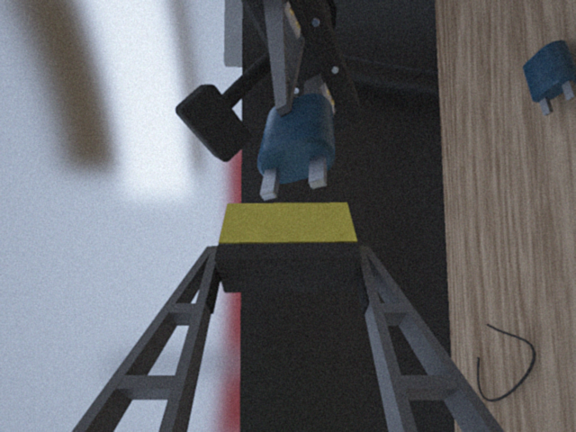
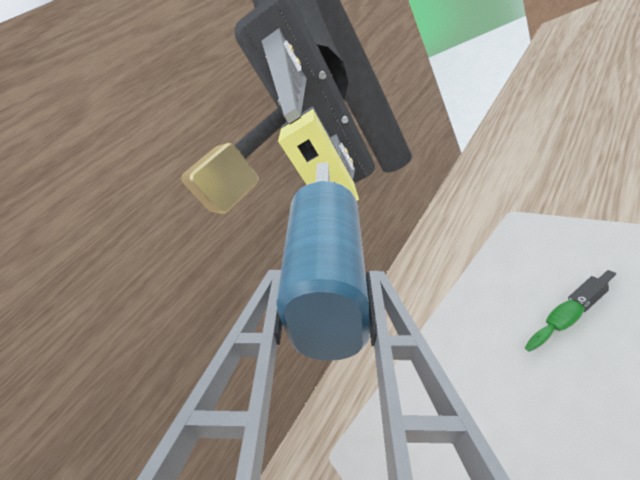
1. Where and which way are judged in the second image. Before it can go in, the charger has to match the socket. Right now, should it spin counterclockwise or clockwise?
counterclockwise
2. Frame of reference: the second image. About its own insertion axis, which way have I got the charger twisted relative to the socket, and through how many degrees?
Clockwise, through 23 degrees.
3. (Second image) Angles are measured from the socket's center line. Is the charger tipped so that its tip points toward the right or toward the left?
Its tip points toward the right.
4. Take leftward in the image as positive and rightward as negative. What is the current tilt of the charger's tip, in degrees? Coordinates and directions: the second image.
-4°
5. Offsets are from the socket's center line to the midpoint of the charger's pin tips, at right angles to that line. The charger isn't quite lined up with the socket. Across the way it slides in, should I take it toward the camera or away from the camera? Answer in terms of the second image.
toward
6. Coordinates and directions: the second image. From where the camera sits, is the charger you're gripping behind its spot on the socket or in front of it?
Behind
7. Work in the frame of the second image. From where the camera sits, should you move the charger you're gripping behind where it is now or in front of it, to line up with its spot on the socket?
In front
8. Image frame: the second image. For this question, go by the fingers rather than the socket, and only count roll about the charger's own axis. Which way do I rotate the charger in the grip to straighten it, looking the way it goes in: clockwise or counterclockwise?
clockwise
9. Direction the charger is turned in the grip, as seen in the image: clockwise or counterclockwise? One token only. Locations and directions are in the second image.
counterclockwise
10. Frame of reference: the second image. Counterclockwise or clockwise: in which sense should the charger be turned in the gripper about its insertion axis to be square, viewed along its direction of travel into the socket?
Clockwise
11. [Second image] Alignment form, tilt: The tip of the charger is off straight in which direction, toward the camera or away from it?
The tip is off straight by 8° toward the camera.
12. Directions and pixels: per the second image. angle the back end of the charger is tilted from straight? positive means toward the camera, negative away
-8°
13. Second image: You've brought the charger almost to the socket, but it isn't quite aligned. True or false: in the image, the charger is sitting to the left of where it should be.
False
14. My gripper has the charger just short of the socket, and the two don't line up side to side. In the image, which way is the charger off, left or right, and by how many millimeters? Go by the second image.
Right, 1 mm
